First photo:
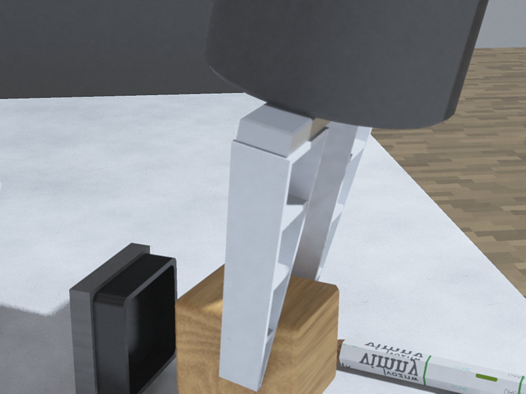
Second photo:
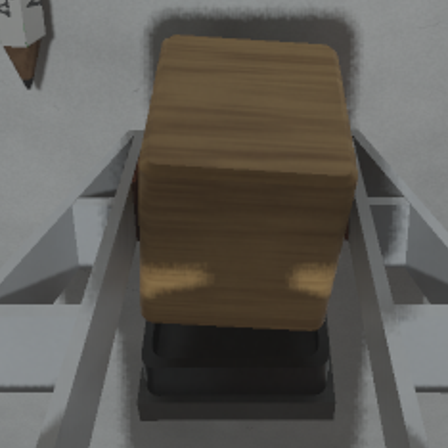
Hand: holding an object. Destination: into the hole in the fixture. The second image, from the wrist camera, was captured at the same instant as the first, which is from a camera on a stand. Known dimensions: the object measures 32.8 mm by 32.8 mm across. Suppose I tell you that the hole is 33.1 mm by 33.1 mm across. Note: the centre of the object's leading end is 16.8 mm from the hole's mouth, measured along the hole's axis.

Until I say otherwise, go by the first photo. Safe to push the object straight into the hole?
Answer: No. Swing the object's rear end 3° up in the image and 5° farther from the camera, pivoting on its leading end. Shift the object 3.7 mm down in the image and 2.3 mm farther from the camera. Then slide it straight in.
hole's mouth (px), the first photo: x=152, y=329
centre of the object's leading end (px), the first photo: x=201, y=326
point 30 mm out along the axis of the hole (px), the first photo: x=240, y=346
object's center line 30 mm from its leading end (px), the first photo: x=289, y=347
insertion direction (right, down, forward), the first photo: [-0.94, -0.13, 0.33]
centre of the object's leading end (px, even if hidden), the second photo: x=234, y=245
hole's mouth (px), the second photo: x=236, y=276
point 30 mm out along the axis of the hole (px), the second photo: x=232, y=182
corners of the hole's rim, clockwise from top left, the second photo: x=169, y=211, x=307, y=210, x=320, y=357, x=149, y=358
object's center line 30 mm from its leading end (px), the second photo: x=246, y=136
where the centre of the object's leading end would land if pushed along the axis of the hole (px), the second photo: x=236, y=296
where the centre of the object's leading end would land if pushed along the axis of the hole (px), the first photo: x=152, y=317
